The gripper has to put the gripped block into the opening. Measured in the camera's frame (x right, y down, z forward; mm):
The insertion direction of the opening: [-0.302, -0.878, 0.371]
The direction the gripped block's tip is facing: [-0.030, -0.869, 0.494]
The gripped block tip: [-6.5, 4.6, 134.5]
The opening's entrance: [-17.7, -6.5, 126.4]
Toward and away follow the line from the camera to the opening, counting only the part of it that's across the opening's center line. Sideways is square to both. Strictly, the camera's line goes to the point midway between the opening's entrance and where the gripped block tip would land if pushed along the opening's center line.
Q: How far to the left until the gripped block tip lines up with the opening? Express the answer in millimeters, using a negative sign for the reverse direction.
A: +8.2
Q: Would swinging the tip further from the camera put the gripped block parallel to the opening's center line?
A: no
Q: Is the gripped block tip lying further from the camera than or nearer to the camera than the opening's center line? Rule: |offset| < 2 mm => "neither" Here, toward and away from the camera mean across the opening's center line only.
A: further
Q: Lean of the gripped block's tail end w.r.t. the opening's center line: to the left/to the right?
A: left
